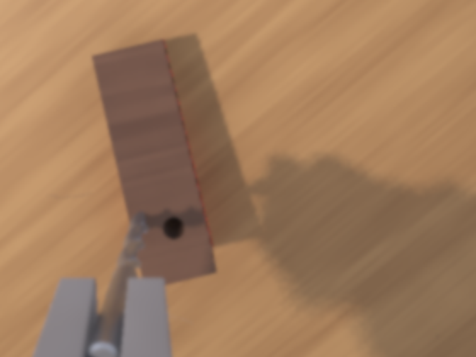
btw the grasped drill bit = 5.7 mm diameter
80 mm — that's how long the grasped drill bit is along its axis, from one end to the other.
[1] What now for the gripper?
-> Move the grasped drill bit 10 mm to the right and 1 mm further from the camera. Then guide it straight in.
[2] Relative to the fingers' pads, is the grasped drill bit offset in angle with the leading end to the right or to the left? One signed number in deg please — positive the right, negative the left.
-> 1
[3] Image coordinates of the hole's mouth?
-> [173, 228]
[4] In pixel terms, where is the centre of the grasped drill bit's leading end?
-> [140, 220]
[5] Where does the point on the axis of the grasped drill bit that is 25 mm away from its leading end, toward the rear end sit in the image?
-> [133, 248]
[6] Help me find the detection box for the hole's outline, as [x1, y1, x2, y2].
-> [162, 217, 184, 239]
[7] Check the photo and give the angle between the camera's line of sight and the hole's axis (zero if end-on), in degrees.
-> 17
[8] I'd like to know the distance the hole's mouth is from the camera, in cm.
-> 18.3 cm
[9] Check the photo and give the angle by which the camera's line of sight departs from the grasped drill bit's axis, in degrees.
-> 16
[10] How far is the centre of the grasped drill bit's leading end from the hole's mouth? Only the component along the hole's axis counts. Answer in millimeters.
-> 0 mm
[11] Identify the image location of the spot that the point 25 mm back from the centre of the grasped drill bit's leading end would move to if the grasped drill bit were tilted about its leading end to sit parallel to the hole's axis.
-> [134, 250]
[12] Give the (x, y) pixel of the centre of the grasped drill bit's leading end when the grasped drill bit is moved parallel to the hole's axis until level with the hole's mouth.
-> [140, 220]
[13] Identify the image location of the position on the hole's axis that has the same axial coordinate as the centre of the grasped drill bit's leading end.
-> [173, 228]
